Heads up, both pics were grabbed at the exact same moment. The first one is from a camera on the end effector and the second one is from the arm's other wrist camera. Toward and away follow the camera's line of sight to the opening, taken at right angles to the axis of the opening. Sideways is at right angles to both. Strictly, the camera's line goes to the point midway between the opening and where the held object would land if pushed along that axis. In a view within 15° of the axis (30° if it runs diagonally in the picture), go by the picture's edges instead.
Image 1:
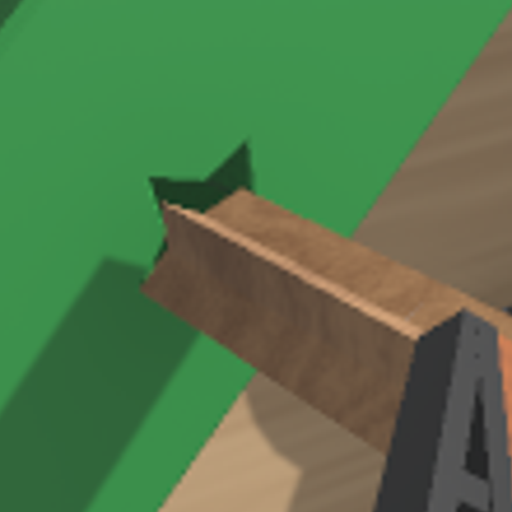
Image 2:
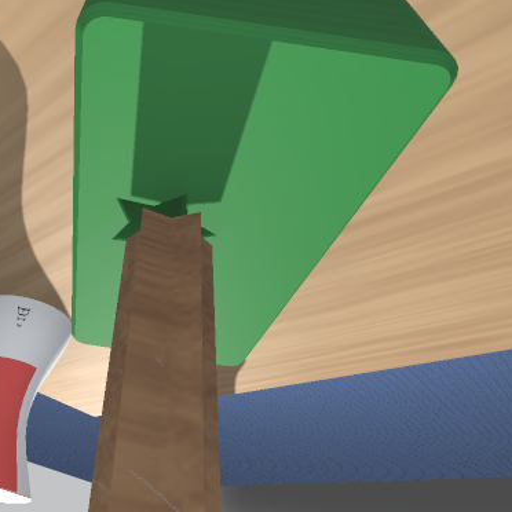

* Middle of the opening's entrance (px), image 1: [214, 230]
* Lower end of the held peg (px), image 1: [204, 254]
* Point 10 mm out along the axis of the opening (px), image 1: [263, 257]
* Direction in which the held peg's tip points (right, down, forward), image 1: [-0.54, -0.26, 0.80]
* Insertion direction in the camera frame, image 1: [-0.54, -0.26, 0.80]
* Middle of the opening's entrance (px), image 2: [159, 226]
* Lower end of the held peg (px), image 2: [169, 233]
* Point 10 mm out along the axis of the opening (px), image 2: [155, 276]
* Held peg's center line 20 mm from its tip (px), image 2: [163, 356]
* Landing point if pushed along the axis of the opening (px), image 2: [170, 218]
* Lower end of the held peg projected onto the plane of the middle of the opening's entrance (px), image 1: [188, 245]
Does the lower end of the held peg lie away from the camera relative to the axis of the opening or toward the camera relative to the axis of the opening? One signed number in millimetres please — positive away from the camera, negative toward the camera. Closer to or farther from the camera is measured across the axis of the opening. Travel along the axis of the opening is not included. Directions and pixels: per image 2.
-2.6
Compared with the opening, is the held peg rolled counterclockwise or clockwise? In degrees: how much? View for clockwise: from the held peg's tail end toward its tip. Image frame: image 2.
11.3 degrees clockwise
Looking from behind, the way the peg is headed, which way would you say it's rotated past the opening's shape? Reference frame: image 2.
Clockwise.
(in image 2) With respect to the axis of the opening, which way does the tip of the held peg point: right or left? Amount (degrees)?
0.0 degrees
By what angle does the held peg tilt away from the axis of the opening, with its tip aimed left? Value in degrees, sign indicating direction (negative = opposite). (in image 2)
0.0
